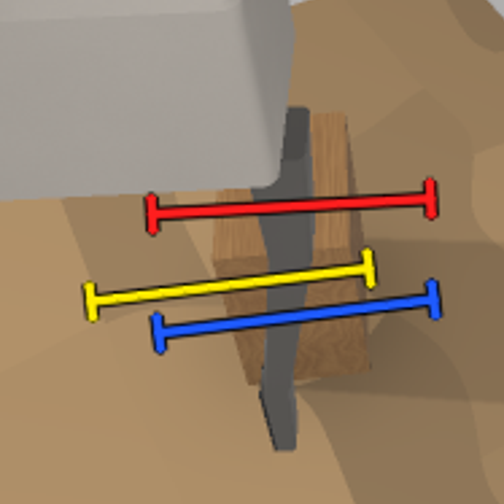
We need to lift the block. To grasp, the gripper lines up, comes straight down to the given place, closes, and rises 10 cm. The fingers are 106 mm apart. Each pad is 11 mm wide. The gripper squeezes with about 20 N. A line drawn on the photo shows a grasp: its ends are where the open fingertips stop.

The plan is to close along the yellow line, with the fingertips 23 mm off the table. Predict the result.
It's held firmly, and lifts cleanly.
